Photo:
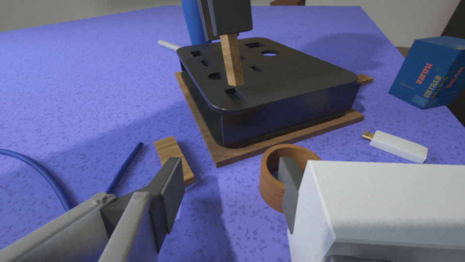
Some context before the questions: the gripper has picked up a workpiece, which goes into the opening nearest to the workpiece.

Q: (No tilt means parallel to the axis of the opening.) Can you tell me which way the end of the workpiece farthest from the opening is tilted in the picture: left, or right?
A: Left

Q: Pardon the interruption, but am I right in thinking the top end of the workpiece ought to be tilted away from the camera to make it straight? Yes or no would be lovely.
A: No

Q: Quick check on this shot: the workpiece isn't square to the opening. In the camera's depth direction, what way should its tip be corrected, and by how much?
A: Away from the camera, 17°

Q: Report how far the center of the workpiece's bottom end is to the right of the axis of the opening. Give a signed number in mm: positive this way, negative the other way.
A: 1.8
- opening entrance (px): (234, 93)
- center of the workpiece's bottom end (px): (236, 85)
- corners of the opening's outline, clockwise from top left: (224, 90), (234, 87), (244, 97), (233, 100)
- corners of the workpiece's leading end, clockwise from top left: (229, 85), (236, 83), (243, 85), (236, 86)
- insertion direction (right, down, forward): [0.03, 0.79, 0.61]
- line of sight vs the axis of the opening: 63°
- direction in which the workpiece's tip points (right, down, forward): [0.18, 0.92, 0.35]
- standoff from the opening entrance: 5.2 mm
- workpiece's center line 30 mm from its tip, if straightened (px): (235, 39)
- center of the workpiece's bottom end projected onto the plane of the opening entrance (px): (236, 91)
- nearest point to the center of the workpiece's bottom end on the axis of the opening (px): (233, 87)
